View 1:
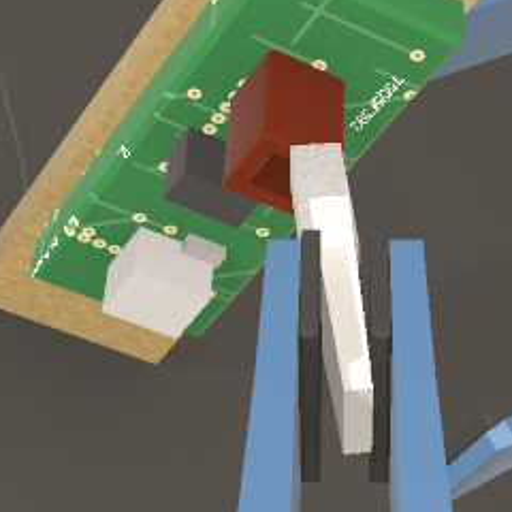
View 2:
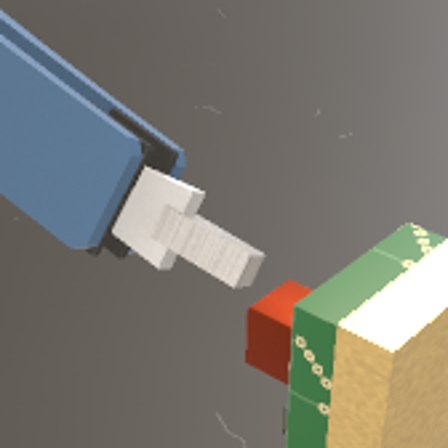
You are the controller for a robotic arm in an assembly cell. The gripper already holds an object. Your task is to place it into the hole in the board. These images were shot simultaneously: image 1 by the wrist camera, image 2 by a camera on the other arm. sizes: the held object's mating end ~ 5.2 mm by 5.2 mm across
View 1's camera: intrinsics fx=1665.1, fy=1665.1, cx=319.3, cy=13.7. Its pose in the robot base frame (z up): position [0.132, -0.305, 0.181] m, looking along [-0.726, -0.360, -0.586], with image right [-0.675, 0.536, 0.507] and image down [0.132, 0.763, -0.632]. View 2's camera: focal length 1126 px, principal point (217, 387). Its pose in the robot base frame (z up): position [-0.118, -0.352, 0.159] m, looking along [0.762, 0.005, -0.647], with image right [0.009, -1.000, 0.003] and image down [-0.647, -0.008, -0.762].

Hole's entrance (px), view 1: (282, 178)
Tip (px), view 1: (314, 162)
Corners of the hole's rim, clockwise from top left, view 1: (273, 154), (318, 173), (292, 202), (247, 184)
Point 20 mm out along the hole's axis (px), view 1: (274, 331)
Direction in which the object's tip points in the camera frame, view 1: [-0.11, -0.58, 0.81]
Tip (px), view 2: (250, 271)
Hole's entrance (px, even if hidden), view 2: (266, 320)
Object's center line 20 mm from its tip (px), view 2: (139, 205)
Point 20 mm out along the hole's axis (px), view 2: (161, 268)
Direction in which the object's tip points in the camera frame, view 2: [0.79, 0.51, -0.35]
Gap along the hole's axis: 3.1 mm
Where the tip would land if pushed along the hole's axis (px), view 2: (268, 279)
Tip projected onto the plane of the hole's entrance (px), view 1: (315, 140)
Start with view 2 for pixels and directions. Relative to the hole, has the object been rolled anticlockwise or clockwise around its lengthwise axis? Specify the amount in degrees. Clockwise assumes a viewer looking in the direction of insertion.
Anticlockwise, 30 degrees
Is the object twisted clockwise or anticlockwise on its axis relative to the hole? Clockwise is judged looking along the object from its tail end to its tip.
Anticlockwise
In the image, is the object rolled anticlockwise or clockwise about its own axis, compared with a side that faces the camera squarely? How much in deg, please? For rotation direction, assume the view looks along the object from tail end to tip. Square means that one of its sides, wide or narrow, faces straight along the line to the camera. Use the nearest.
Hard to tell from this view: somewhere between 23 degrees clockwise and 11 degrees anticlockwise. I'd look again from closer, or from another side.
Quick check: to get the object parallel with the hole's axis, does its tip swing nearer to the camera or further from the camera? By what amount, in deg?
Nearer, 9 degrees
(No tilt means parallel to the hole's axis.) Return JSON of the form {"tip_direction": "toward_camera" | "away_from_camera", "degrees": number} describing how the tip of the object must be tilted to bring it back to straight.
{"tip_direction": "toward_camera", "degrees": 9}
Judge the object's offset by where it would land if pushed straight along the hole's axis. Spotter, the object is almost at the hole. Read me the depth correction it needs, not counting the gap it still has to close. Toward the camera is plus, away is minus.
-4.6 mm
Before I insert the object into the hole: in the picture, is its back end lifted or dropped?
Lifted
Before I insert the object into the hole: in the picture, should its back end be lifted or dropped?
Dropped
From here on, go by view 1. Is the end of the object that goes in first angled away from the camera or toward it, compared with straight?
away
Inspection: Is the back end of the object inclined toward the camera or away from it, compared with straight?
The back end is inclined 7° toward the camera.
